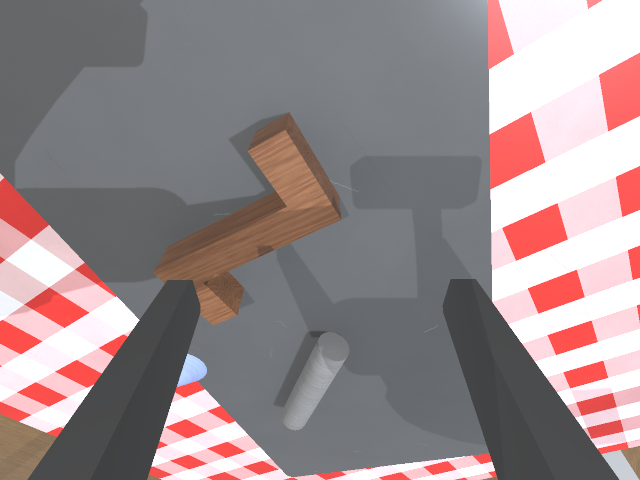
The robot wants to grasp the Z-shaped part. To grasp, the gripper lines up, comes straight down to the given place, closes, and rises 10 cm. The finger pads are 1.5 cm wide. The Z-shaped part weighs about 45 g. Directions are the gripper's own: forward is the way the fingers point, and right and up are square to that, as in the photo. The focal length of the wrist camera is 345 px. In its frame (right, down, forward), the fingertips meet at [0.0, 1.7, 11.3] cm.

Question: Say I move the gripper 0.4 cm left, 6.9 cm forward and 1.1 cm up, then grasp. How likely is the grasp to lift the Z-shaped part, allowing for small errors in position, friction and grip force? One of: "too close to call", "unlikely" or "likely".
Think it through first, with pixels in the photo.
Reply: Open fingertips: [225, 169] and [400, 168]
Their height above the table: 1.4 cm
Way in: clear.
The fingers overlap it by 1.0 cm from their tips.
Width at the pads: 2.7 cm
Once gripped, the pads press on it head-on.
Weight: about 45 g
Center of mass: [245, 234], 4.9 cm horizontally from the middle of where it's gripped
The pads can hold that.
Answer: likely

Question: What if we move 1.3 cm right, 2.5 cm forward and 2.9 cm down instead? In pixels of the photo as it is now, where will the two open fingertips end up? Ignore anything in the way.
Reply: [256, 298] and [444, 297]

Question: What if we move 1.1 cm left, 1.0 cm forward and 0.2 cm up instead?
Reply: [170, 268] and [407, 267]
